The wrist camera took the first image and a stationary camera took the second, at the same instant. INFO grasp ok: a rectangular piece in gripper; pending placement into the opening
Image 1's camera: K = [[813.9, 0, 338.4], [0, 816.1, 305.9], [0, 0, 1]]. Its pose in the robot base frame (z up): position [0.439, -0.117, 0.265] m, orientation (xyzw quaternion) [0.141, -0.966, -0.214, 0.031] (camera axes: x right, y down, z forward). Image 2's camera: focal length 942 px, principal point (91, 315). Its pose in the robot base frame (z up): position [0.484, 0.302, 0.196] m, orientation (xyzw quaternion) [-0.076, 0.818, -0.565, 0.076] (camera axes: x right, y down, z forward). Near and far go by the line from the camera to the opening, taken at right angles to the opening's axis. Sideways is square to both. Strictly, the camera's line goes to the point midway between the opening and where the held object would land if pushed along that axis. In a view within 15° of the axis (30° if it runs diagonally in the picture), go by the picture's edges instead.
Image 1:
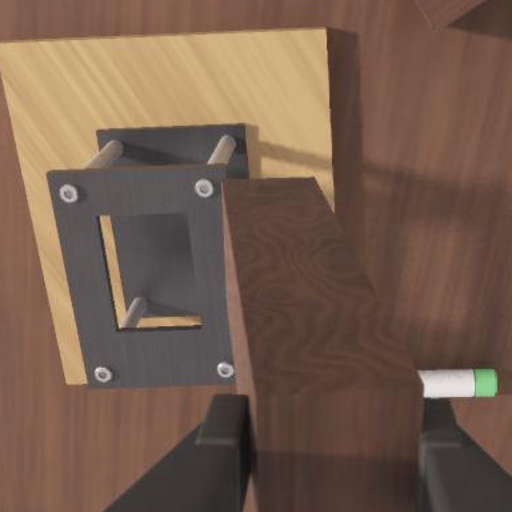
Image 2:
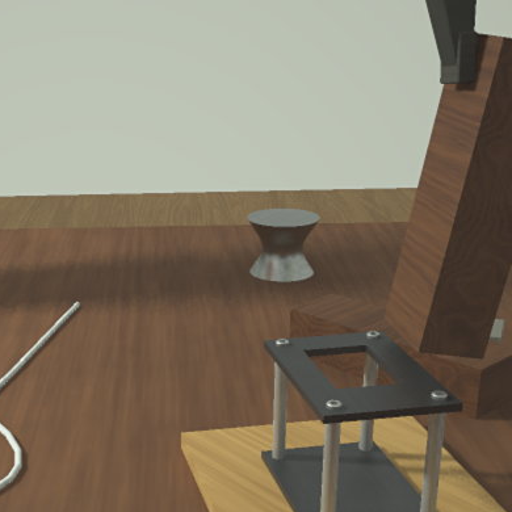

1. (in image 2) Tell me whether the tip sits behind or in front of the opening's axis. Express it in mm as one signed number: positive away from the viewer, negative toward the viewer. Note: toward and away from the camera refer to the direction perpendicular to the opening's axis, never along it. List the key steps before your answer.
Image 2: tip at (431, 337), opening at (351, 365)
Image 1: tip at (269, 241), opening at (150, 274)
Let g be the gap along the axis, d the offset away from image 2's camera, and s the offset to the right in image 2
s ≈ 26.7 mm
In image 2 it looks 12.4 mm out along the axis: 0.92 g + 0.39 d - 0.02 s = 12.4
In image 1 it looks -22.5 mm out along the axis: 0.44 g - 0.89 d - 0.13 s = -22.5
Solving: g = 4.1 mm, d = 23.4 mm
Answer: 23.4
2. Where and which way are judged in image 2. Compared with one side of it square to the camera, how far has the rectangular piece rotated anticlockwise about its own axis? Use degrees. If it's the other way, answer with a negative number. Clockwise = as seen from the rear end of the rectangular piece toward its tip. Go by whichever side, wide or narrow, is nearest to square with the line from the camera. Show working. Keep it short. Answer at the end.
Across its tip, its midline runs from (400, 334) to (462, 341)
Square to the camera, that would run from (398, 329) to (465, 346)
So it's rolled about 27° anticlockwise
Answer: 27
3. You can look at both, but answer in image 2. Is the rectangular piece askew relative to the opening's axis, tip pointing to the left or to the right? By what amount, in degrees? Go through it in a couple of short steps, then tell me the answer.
Tip at (431, 337)
50 mm back along its center line: (467, 206)
If it were straight, that would be at (443, 205)
The difference has a component of 24.4 px to the right
At about 3.04 px/mm, that's 24.4 / 3.04 = 8.0 mm
Its rear end leans asin(8.0 / 50) = 9° that way, so its tip points to the left
Answer: Left, 9°
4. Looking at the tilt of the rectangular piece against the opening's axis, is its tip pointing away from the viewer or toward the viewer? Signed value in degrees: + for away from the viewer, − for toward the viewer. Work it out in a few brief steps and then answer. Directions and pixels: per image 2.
If it were straight, the rectangular piece would be seen about 69° from end-on
It's seen about 73° from end-on
Its rear end leans 73 - 69 = 4° away from the viewer, so its tip points toward the viewer
Answer: -4
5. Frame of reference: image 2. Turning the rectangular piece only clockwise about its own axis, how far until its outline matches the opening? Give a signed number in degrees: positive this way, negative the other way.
-3
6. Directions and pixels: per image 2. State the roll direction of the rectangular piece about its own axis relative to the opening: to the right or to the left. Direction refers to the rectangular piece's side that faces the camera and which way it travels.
Left
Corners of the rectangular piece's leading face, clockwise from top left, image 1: (221, 179), (314, 176), (313, 297), (226, 302)
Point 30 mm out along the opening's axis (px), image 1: (124, 322)
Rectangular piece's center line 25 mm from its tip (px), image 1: (279, 277)
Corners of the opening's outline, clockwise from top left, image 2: (302, 350), (365, 344), (405, 382), (336, 388)
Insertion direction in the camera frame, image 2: [0.04, 0.94, 0.35]
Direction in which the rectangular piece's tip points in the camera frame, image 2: [-0.13, 0.93, 0.33]
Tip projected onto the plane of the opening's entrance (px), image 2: (430, 347)
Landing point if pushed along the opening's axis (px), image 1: (270, 236)
